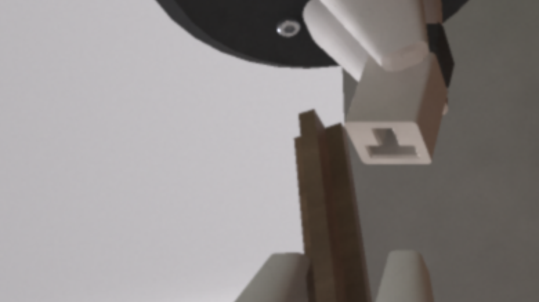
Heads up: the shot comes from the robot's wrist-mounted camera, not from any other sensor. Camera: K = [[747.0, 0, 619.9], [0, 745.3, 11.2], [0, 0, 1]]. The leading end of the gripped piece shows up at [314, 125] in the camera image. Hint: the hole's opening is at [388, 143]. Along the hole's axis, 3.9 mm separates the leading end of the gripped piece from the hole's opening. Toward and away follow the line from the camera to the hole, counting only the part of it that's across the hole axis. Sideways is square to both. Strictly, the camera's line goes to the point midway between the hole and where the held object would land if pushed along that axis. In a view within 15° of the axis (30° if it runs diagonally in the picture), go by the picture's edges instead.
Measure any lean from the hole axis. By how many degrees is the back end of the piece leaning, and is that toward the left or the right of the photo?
19.7°, toward the right.
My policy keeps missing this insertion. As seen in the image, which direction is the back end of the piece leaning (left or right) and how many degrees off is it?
Right, 19.7 degrees
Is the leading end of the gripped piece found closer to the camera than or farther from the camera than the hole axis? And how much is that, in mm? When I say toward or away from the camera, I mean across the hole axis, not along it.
5.8 mm closer
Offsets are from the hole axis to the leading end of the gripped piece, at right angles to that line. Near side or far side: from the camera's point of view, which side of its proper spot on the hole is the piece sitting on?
Near side
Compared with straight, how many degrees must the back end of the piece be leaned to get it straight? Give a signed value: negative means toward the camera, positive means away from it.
+11.5°
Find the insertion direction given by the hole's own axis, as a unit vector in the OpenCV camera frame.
[0.02, -0.71, 0.71]
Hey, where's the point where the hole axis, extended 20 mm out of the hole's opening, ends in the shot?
[358, 248]
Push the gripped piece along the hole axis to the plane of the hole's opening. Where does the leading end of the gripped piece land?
[322, 106]
